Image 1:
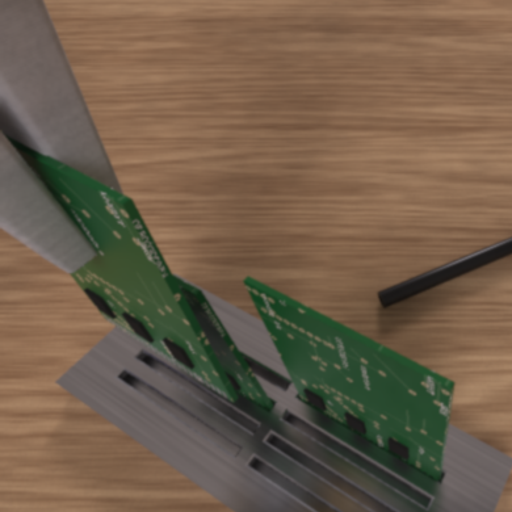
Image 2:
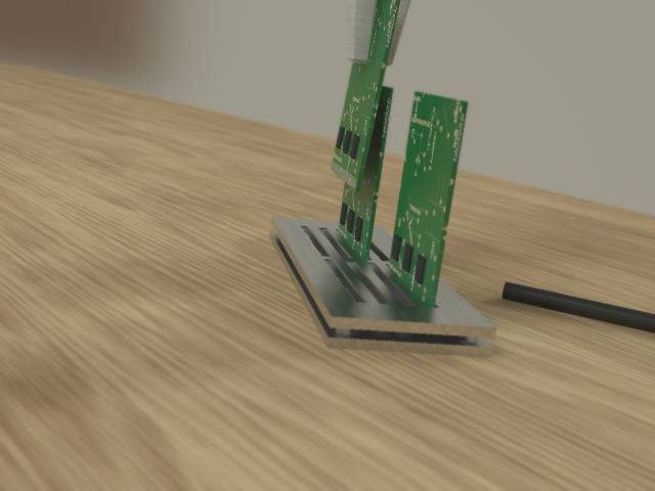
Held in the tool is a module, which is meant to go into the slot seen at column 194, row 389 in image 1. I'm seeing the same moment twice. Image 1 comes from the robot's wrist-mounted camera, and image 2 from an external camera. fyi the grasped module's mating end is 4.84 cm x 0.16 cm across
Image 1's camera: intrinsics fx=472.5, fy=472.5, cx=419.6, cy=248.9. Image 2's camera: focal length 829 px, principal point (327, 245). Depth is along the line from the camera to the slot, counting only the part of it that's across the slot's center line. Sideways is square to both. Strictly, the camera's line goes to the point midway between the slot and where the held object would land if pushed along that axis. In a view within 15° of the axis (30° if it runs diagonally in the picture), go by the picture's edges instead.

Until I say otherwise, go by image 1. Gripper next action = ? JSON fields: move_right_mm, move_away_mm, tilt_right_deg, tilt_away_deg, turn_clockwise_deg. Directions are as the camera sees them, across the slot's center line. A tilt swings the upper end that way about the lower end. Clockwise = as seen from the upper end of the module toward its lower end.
{"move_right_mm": -0.7, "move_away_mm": 2.8, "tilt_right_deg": -4, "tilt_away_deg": 0, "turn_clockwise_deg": -1}
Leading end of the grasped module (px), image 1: (168, 356)
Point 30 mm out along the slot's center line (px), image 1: (152, 343)
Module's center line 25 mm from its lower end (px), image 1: (131, 301)
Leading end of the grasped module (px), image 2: (344, 180)
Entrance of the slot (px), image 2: (333, 241)
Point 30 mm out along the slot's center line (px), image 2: (344, 165)
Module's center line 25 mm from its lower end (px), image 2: (357, 114)
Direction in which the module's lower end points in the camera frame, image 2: [-0.20, 0.96, 0.21]
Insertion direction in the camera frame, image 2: [-0.13, 0.97, 0.22]
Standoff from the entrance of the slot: 24.7 mm
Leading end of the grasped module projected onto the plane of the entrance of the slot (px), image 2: (335, 243)
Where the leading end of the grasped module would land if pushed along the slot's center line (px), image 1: (201, 393)

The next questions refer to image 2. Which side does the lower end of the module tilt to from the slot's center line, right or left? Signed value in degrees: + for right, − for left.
-4.1

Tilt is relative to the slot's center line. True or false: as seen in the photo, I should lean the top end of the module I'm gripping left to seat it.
True
